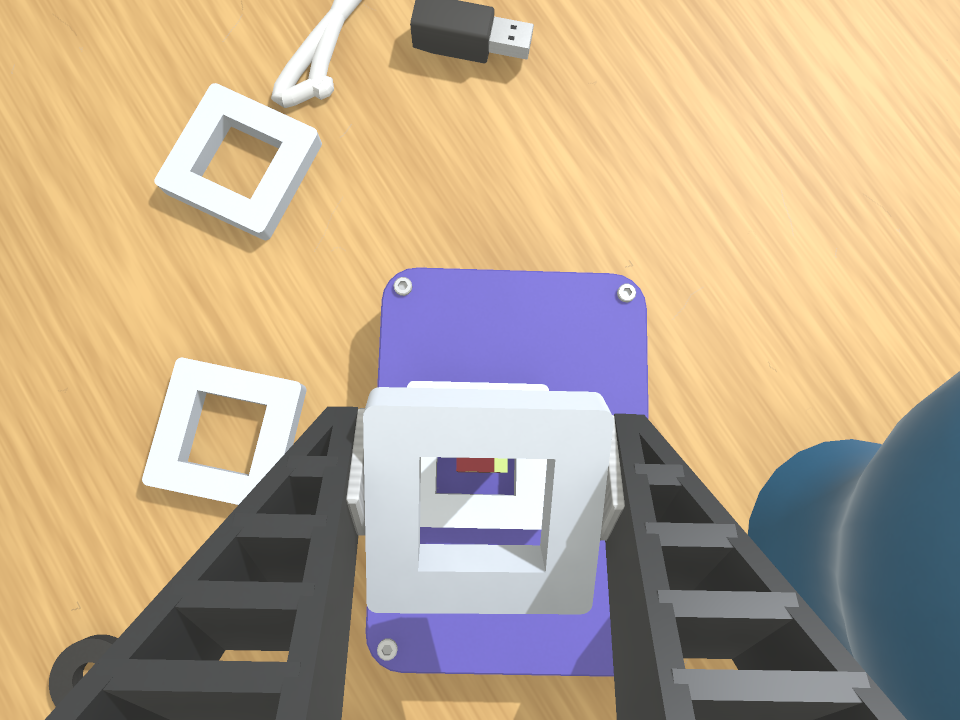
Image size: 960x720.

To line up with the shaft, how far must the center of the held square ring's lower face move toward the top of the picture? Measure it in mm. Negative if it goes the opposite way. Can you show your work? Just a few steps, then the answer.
Lower end at (482, 492), shaft at (482, 446)
Gap along the axis ≈ 10.8 mm
Pushed straight on, it lands at (480, 490)
Its miss has a component of 44.4 px toward the bottom of the picture
Scale that way ≈ 5.91 px/mm
Offset = 44.4 / 5.91 = 7.5 mm
Answer: 7.5
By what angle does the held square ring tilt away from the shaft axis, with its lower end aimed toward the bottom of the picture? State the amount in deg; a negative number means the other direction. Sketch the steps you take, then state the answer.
Lower end at (482, 492)
10 mm back along its center line: (485, 529)
If it were straight, that would be at (484, 493)
The difference has a component of 35.6 px toward the bottom of the picture
At about 7.25 px/mm, that's 35.6 / 7.25 = 4.9 mm
Its rear end leans asin(4.9 / 10) = 29° that way, so its lower end points toward the top of the picture
Answer: -29
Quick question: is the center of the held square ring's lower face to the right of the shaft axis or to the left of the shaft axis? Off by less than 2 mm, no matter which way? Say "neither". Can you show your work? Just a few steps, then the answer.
Lower end at (482, 492), shaft at (482, 446)
Gap along the axis ≈ 10.8 mm
Pushed straight on, it lands at (480, 490)
Its miss has a component of 1.5 px left
Scale that way ≈ 5.83 px/mm
Offset = 1.5 / 5.83 = 0.3 mm
Answer: neither
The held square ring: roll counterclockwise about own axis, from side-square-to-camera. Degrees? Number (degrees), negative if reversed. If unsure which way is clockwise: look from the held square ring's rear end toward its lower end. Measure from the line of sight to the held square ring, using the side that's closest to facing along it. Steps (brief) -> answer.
Across its lower end, its midline runs from (370, 490) to (593, 493)
Square to the camera, that would run from (371, 501) to (593, 482)
So it's rolled about 6° clockwise
Answer: -6
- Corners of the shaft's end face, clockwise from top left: (457, 419), (508, 421), (507, 472), (456, 471)
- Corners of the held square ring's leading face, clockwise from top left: (368, 386), (604, 391), (583, 585), (371, 583)
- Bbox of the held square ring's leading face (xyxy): [368, 386, 604, 585]
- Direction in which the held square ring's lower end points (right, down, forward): [-0.04, -0.34, 0.94]
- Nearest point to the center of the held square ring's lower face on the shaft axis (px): (484, 443)
